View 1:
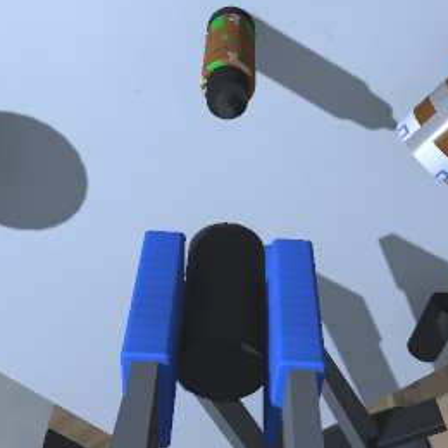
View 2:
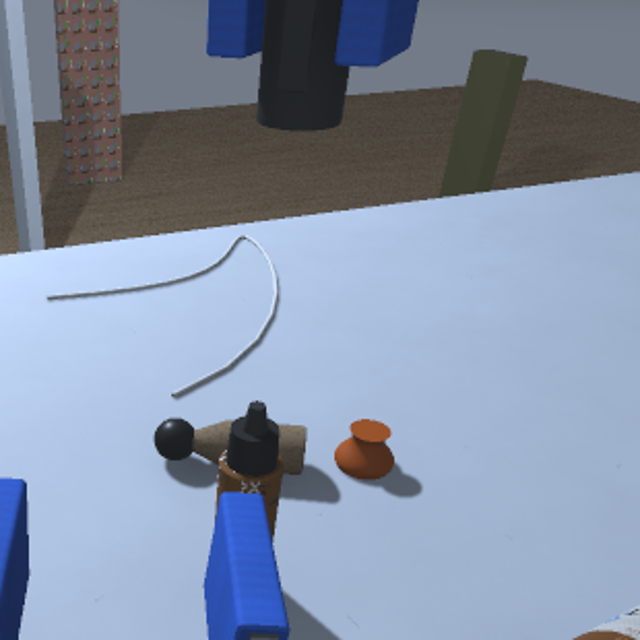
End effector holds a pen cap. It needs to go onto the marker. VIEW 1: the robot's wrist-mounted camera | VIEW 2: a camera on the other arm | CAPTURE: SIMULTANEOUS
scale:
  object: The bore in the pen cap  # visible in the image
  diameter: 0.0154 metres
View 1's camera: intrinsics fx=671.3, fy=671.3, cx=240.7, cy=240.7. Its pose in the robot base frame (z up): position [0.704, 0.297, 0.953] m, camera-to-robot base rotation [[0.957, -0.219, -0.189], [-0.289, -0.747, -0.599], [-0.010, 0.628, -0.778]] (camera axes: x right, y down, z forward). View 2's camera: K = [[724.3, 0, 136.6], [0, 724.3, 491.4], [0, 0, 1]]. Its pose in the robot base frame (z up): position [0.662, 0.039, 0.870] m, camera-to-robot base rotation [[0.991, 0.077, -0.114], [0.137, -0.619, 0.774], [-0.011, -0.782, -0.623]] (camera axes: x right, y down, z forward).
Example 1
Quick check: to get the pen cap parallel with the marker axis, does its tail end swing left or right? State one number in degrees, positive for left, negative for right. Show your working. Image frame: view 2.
Leading end at (298, 121)
20 mm back along its center line: (311, 4)
If it were straight, that would be at (311, 4)
The difference has a component of 0.0 px right
At about 5.43 px/mm, that's 0.0 / 5.43 = 0.0 mm
Its tail end leans asin(0.0 / 20) = 0° that way
Final answer: 0
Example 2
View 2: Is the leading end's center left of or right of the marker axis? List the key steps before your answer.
Leading end at (298, 121), marker at (257, 405)
Gap along the axis ≈ 67.8 mm
Pushed straight on, it lands at (265, 405)
Its miss has a component of 7.9 px right
Scale that way ≈ 3.84 px/mm
Offset = 7.9 / 3.84 = 2.1 mm
Final answer: Right
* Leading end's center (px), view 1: (226, 252)
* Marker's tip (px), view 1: (226, 112)
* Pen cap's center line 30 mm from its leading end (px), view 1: (222, 353)
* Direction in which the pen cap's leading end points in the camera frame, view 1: [0.01, -0.63, 0.78]
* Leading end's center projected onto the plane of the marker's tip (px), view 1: (232, 109)
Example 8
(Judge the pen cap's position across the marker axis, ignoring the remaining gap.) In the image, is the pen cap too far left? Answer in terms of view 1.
No
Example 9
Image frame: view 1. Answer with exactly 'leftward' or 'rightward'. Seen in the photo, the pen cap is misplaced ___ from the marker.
rightward
